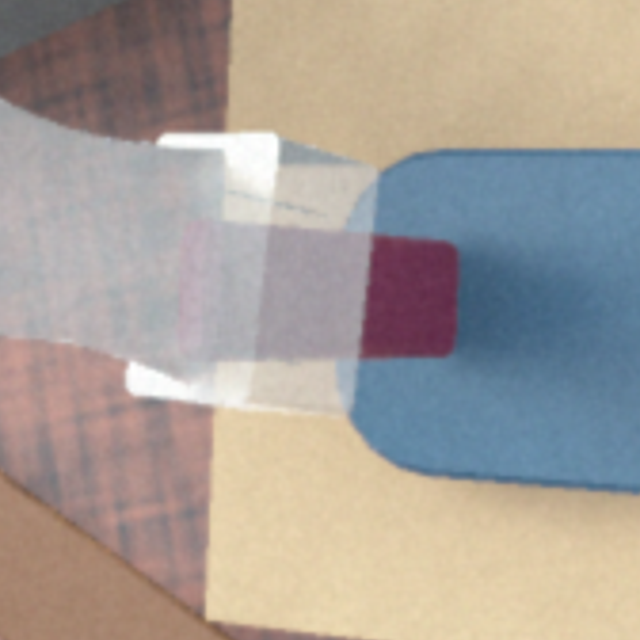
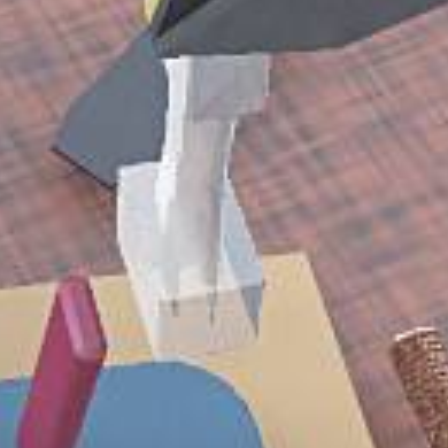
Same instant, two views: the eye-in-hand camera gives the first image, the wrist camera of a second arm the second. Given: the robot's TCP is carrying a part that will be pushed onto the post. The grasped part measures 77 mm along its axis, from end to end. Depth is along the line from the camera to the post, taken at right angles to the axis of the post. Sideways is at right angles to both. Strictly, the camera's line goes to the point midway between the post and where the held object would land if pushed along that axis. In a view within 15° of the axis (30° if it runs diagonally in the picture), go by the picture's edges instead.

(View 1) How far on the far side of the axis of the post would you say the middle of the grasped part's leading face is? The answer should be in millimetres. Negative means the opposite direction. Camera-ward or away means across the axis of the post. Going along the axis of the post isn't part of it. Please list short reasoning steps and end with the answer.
View 1: leading end at [307, 288], post at [192, 290]
View 2: leading end at [185, 289], post at [84, 313]
Let g be the gap along the axis, d the offset away from view 1's camera, and s the offset downward in view 1
s ≈ -0.5 mm
In view 1 it looks -8.9 mm out along the axis: 0.57 g + 0.82 d = -8.9
In view 2 it looks 6.2 mm out along the axis: 0.53 g - 0.4 d - 0.75 s = 6.2
Solving: g = 1.8 mm, d = -12.1 mm
Answer: -12.1
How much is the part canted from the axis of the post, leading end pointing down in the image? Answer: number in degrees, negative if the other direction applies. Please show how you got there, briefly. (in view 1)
Leading end at [307, 288]
30 mm back along its center line: [28, 226]
If it were straight, that would be at [67, 278]
The difference has a component of 50.8 px up in the image
At about 15.03 px/mm, that's 50.8 / 15.03 = 3.4 mm
Its rear end leans asin(3.4 / 30) = 7° that way, so its leading end points down in the image
Answer: +7
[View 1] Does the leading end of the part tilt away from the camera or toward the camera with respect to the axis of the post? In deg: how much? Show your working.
If it were straight, the part would be seen about 32° from end-on
It's seen about 40° from end-on
Its rear end leans 40 - 32 = 8° away from the camera, so its leading end points toward the camera
Answer: Toward, 8°
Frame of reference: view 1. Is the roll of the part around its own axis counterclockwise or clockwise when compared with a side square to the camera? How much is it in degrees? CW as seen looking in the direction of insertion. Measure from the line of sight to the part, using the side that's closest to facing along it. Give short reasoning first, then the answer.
Across its leading end, its midline runs from [293, 413] to [321, 165]
Square to the camera, that would run from [280, 411] to [335, 166]
So it's rolled about 8° counterclockwise
Answer: Counterclockwise, 8°
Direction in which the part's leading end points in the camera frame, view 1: [0.56, 0.16, 0.82]
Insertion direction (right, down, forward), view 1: [0.45, 0.05, 0.89]
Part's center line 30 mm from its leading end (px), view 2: [198, 122]
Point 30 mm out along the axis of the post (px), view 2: [128, 168]
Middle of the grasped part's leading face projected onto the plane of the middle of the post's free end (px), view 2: [182, 297]
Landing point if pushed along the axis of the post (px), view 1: [320, 289]
